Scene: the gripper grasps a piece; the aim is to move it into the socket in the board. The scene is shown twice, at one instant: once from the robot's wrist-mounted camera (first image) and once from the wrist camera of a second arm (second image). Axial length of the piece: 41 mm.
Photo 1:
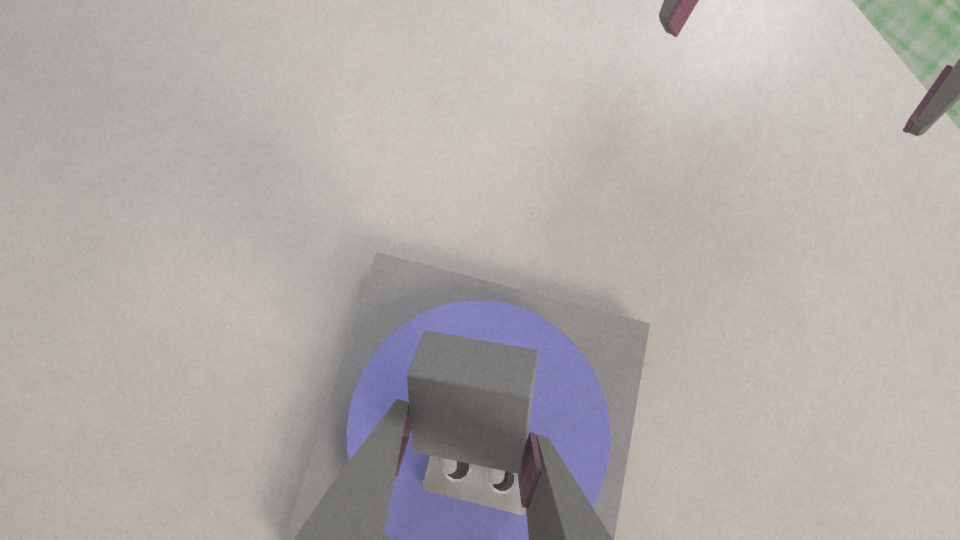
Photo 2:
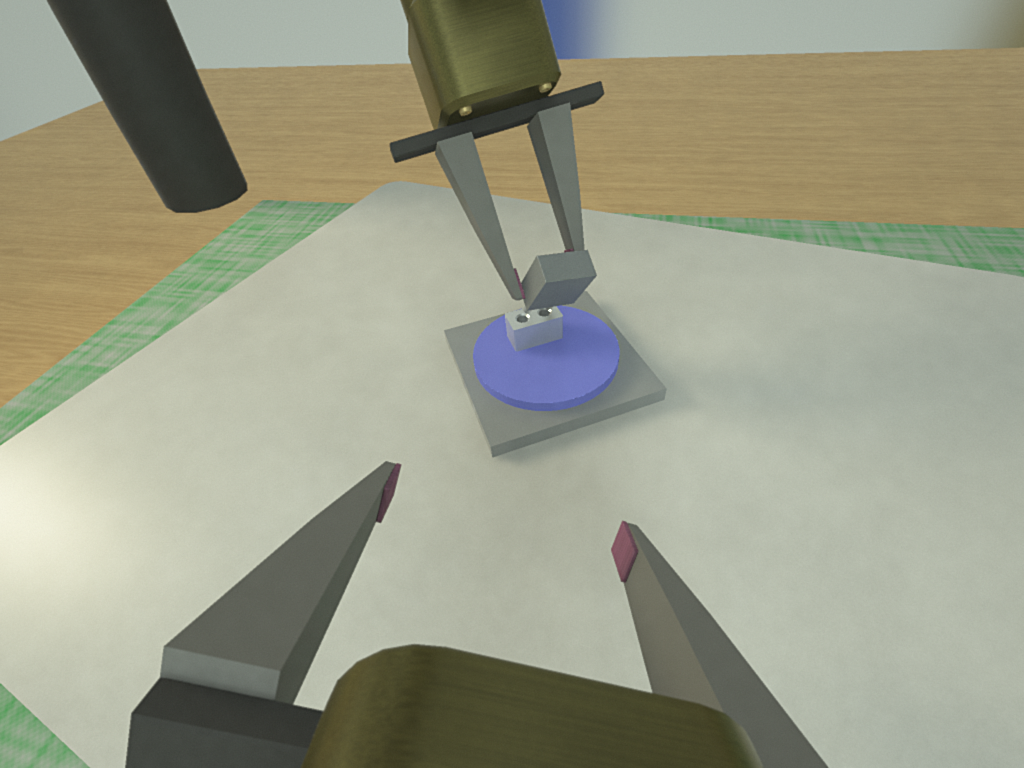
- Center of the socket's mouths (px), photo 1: (480, 472)
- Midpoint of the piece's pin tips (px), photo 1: (471, 470)
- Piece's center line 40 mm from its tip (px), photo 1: (474, 365)
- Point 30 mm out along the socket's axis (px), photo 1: (491, 476)
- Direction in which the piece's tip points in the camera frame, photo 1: [-0.03, 0.76, 0.65]
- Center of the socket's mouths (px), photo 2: (533, 314)
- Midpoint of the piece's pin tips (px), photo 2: (537, 307)
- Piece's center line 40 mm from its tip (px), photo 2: (566, 266)
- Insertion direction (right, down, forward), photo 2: [0.07, 0.71, 0.70]
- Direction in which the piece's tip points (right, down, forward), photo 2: [-0.28, 0.32, 0.91]
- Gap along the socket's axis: 3.8 mm
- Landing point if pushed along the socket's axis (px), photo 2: (538, 313)
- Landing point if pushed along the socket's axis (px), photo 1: (470, 470)

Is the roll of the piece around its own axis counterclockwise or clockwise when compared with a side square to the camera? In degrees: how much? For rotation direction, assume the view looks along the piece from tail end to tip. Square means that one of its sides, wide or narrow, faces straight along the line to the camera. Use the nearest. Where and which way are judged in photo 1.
Clockwise, 11°

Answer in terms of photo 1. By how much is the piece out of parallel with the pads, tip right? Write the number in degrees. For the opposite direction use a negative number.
14

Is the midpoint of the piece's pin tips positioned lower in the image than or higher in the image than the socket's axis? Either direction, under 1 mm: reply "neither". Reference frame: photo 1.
neither

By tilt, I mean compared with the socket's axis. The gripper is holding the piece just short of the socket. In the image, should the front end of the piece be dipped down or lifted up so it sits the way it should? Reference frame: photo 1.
up

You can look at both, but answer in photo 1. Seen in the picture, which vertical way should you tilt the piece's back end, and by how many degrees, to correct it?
Down, 33°

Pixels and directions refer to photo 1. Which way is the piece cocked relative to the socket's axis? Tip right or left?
Right

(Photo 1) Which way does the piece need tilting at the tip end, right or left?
Left
